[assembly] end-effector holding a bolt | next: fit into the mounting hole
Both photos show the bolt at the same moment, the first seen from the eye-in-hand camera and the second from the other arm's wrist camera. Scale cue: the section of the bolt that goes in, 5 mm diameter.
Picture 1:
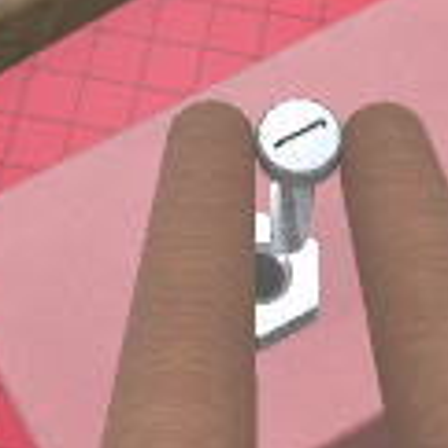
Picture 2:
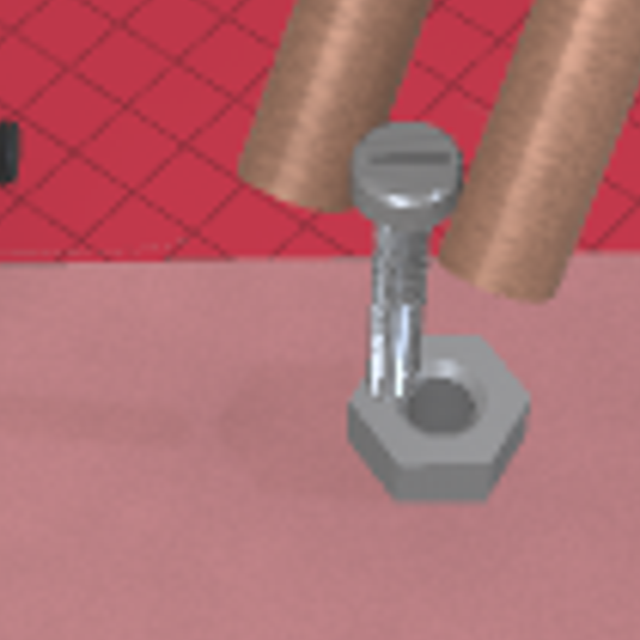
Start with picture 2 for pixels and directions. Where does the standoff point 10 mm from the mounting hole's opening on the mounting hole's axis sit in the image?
(446, 335)

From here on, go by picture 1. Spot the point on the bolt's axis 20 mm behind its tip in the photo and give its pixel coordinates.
(295, 176)

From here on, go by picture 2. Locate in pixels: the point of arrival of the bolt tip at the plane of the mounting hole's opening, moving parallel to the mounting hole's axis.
(390, 408)

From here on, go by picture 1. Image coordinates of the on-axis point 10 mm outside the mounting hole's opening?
(260, 244)

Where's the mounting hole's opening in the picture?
(259, 273)

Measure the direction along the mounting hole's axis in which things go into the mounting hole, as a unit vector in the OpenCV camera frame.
[0.00, 0.42, 0.91]

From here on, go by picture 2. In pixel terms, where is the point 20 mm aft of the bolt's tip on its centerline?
(402, 245)

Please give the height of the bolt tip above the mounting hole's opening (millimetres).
4 mm

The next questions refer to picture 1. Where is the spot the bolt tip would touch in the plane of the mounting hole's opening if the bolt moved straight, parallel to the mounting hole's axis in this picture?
(287, 249)

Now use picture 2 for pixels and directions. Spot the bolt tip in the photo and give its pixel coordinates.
(392, 383)

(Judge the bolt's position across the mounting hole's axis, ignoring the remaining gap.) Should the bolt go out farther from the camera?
Yes

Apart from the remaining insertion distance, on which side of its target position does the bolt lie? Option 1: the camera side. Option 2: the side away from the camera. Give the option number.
1

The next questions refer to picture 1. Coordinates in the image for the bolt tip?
(288, 237)

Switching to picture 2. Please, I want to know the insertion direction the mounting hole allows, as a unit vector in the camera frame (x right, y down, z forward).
[0.00, 0.52, 0.85]

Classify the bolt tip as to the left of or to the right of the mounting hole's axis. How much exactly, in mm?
Left, 5 mm

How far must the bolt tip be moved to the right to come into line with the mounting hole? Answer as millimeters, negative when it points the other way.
5

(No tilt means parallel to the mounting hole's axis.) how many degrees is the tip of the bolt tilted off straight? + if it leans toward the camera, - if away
+2°

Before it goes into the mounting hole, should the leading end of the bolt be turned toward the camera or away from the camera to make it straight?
away

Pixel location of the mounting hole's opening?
(440, 398)

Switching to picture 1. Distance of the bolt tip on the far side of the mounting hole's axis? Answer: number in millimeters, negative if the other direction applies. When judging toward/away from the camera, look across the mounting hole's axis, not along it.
3

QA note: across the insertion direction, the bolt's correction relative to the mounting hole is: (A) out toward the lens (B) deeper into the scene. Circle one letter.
A
